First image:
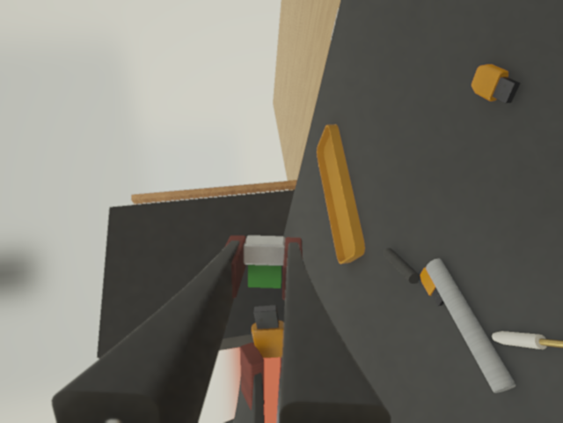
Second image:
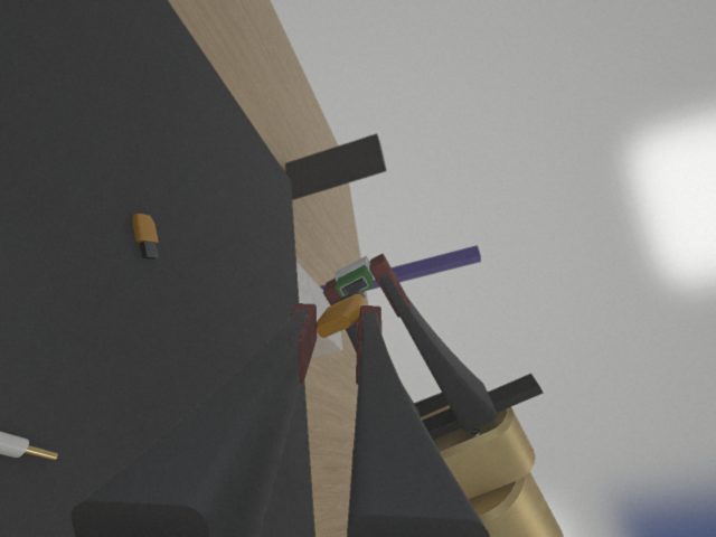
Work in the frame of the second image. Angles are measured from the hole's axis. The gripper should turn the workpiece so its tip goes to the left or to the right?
So the tip goes to the left.

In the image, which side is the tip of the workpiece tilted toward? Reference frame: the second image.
Right

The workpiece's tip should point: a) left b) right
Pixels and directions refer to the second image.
a

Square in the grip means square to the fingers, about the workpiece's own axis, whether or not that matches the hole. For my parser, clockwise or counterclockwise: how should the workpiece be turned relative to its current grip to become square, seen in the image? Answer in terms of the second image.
clockwise
